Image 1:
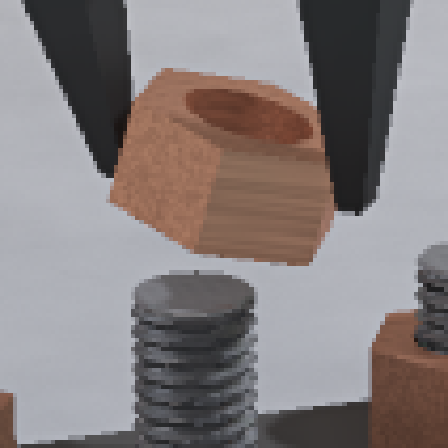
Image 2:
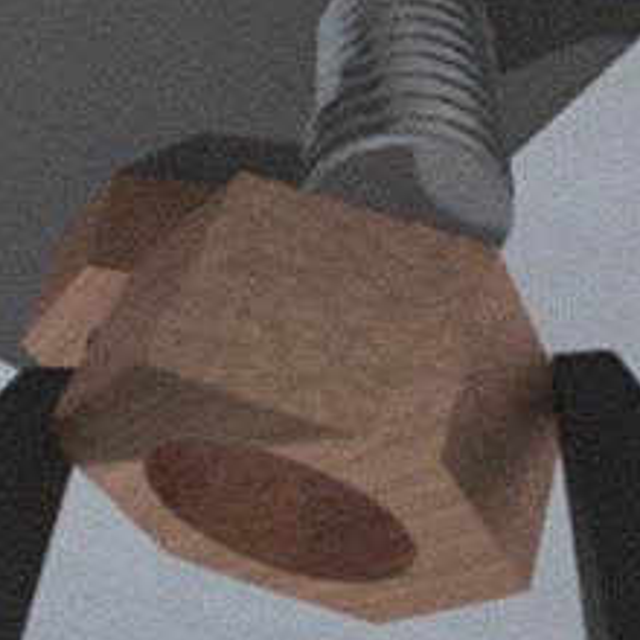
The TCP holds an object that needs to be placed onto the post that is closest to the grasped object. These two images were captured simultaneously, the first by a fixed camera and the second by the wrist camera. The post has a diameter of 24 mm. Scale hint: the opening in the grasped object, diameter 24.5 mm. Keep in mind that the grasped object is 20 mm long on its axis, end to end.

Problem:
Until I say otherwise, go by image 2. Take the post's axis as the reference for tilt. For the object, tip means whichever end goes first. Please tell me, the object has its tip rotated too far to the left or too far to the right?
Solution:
Too far to the right.
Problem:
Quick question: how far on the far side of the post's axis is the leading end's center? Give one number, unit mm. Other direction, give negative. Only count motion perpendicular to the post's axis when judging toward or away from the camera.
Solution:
+1
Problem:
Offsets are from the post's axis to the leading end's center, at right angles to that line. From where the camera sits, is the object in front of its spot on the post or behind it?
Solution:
behind
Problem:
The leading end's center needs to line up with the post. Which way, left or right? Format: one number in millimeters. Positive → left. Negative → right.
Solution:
-6
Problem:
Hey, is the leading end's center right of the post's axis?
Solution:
No
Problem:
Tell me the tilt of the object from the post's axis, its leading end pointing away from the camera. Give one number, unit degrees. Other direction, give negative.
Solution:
-6
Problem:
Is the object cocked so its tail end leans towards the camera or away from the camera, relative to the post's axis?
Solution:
Away
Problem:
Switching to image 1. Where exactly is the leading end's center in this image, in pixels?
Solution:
(220, 216)
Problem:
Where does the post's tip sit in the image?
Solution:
(193, 289)
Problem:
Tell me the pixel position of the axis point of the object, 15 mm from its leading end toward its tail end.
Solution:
(241, 142)
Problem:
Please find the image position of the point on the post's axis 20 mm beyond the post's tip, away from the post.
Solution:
(191, 187)
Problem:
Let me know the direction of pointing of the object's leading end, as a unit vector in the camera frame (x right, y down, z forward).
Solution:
[-0.25, 0.89, 0.37]
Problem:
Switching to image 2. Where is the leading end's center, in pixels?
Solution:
(346, 336)
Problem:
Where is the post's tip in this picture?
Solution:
(406, 223)
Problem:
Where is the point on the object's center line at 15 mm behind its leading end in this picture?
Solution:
(297, 467)
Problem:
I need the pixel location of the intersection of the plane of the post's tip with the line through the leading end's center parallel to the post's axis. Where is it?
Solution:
(352, 229)
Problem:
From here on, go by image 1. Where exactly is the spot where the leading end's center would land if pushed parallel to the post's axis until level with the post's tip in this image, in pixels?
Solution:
(221, 293)
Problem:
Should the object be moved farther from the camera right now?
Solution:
Yes
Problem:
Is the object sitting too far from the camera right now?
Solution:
No
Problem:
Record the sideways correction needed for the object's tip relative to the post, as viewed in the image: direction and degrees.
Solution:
Right, 15°
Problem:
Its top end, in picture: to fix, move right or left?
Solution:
left
